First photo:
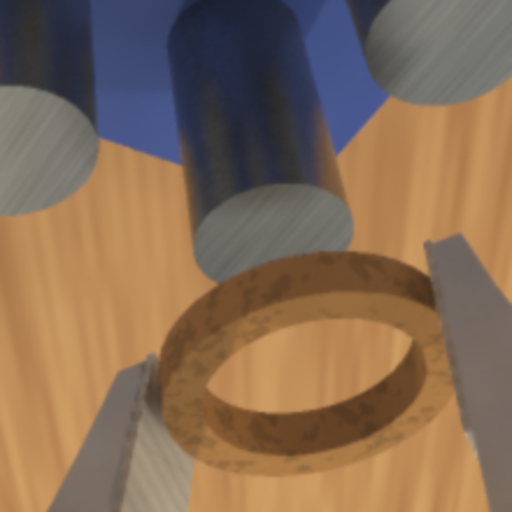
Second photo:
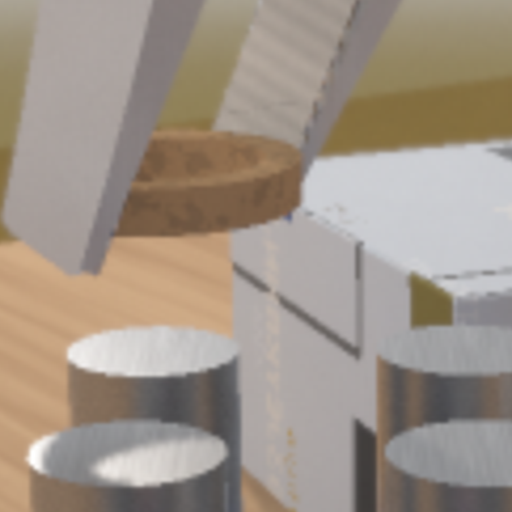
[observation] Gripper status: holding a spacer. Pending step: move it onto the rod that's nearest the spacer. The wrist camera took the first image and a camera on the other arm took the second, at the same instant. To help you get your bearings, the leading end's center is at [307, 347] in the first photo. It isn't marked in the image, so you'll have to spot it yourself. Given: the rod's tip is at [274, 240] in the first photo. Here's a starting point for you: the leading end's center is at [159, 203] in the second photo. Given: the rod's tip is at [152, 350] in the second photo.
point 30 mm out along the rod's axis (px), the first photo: [318, 458]
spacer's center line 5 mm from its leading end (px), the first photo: [315, 386]
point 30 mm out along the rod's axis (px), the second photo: [145, 105]
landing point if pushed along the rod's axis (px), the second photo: [163, 359]
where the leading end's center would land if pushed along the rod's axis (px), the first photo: [279, 219]
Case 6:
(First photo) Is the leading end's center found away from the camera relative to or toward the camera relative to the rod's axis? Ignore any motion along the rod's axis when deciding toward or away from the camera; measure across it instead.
toward
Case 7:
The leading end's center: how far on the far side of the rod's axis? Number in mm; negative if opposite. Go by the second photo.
-4
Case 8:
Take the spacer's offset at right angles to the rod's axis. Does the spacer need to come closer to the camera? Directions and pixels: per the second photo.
No.
